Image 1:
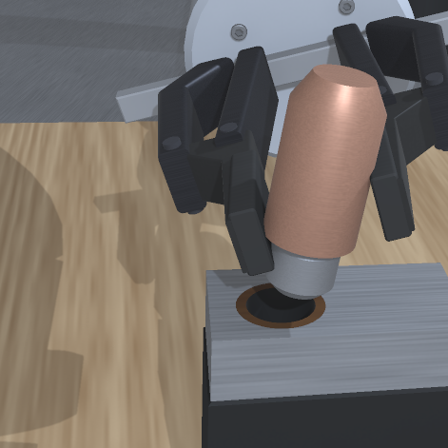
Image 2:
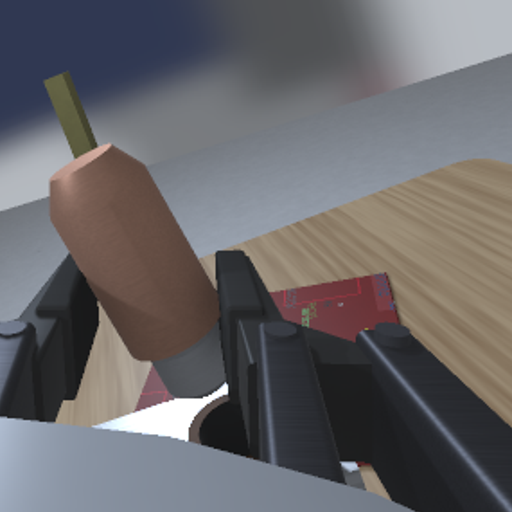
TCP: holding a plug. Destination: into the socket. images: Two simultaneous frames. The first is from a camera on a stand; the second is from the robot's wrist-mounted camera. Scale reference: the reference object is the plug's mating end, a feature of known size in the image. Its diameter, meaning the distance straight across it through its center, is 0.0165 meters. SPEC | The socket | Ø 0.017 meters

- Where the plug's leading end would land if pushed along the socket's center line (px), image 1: (296, 316)
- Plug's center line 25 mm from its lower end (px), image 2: (149, 280)
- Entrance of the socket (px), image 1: (281, 304)
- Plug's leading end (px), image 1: (297, 286)
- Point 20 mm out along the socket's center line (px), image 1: (284, 231)
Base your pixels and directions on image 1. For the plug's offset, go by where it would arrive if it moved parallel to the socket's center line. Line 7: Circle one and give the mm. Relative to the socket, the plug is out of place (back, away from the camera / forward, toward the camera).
Forward, toward the camera, 5.5 mm
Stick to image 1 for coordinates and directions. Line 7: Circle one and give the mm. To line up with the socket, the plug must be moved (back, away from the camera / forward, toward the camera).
Back, away from the camera, 5.5 mm
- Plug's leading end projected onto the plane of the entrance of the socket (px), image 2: (219, 411)
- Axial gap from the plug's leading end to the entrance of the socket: 8.3 mm
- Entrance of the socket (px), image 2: (238, 426)
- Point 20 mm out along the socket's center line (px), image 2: (205, 340)
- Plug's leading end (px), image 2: (206, 378)
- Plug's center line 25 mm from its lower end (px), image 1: (319, 192)
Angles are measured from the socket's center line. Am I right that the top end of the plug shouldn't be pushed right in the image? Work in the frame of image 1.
Yes
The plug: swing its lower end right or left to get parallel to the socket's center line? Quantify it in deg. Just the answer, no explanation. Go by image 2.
8° left
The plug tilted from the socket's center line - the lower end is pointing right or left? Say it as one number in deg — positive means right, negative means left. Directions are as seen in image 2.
8
